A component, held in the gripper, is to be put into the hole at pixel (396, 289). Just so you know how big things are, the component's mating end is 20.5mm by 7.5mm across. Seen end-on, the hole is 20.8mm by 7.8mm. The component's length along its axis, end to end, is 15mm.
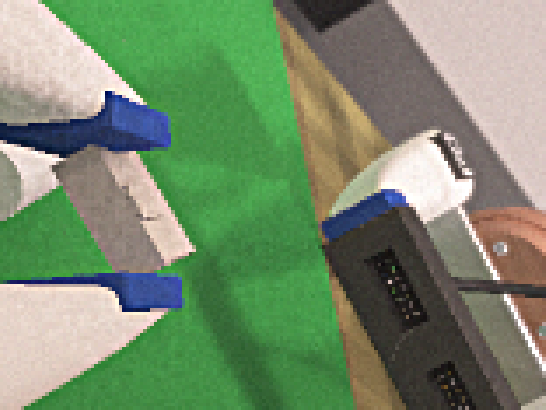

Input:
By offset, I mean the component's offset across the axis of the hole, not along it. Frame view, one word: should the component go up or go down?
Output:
down
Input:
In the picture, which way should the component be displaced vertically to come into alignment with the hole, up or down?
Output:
Down
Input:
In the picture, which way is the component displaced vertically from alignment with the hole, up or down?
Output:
Up
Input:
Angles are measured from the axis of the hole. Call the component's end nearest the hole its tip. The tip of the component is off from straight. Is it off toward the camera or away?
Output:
away
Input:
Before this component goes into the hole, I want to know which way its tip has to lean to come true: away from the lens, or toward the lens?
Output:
Toward the lens
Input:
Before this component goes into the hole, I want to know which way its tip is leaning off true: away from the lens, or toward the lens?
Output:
Away from the lens
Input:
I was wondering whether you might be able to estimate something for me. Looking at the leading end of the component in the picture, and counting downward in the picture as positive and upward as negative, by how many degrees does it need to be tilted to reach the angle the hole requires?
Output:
+5°
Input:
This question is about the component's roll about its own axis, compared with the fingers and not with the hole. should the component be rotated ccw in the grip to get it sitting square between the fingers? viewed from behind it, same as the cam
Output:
no
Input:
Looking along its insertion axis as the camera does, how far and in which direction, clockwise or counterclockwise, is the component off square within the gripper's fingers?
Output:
It's 23° counterclockwise off square in the fingers.
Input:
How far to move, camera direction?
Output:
23.9 mm toward the camera.
